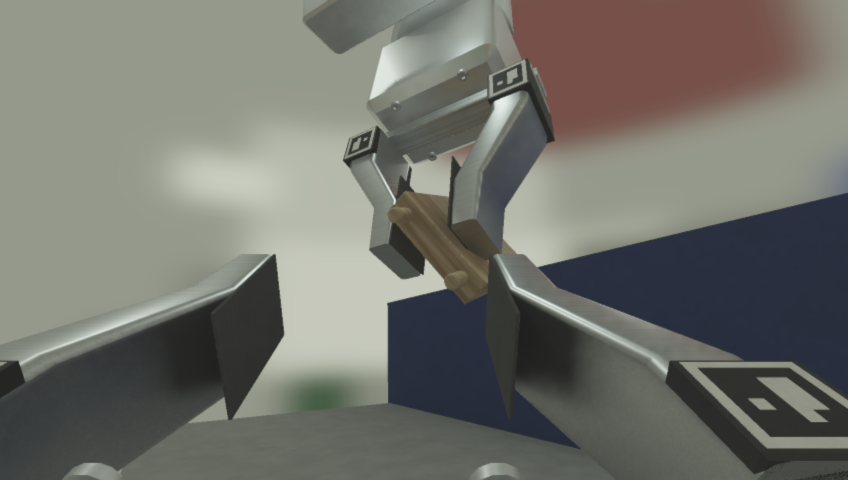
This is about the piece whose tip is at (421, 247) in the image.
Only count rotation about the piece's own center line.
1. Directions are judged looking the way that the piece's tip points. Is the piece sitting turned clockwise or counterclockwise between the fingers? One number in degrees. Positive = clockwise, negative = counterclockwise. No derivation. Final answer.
29.6
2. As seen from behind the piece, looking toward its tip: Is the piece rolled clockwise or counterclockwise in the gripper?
Clockwise
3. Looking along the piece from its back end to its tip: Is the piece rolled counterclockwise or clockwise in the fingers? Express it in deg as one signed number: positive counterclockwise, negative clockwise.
-29.6
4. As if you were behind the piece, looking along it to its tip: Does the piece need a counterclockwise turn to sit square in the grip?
Yes
